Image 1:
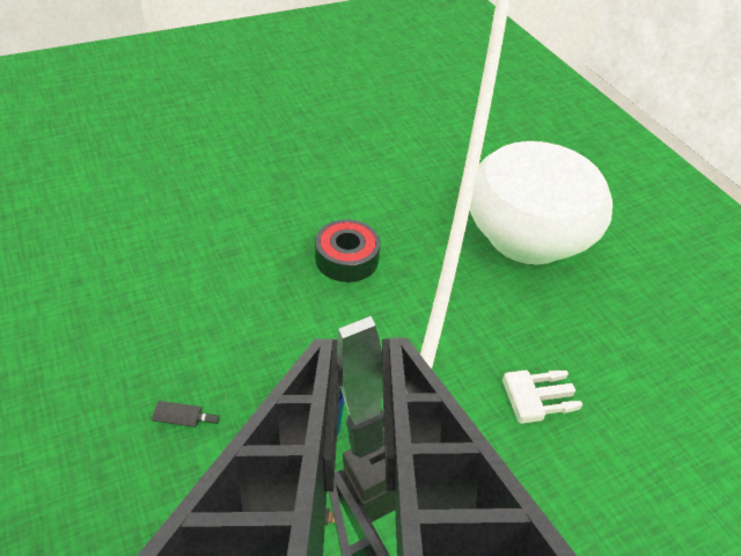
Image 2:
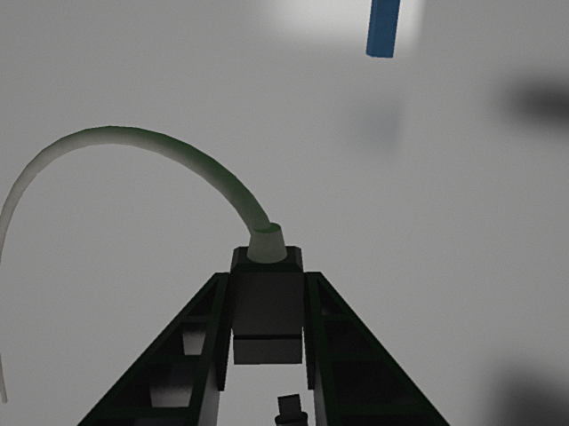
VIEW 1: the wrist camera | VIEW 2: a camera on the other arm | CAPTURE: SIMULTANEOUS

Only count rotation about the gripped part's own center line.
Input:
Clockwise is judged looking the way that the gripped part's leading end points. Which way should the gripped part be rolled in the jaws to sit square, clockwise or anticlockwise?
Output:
clockwise

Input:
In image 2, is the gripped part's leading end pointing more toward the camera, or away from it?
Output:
toward

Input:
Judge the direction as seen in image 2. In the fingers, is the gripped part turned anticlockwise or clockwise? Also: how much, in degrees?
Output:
clockwise, 23°
